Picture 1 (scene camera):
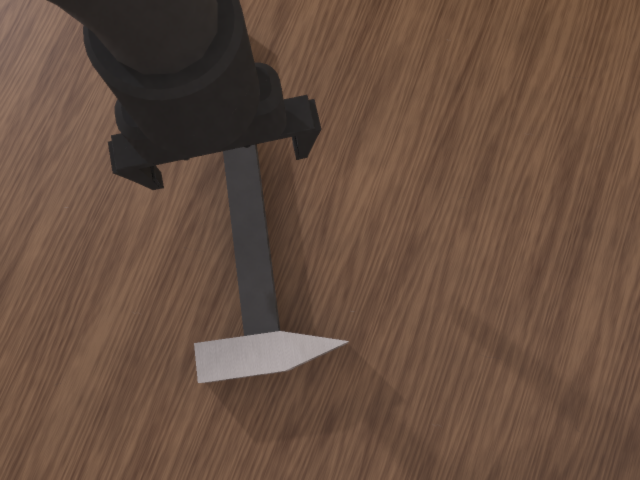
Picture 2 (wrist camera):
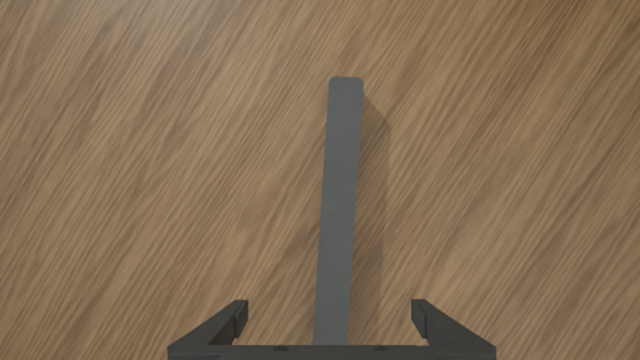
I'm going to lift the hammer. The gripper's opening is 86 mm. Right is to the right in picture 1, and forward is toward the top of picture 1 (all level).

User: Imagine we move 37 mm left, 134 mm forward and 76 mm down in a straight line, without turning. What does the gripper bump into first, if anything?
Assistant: The table
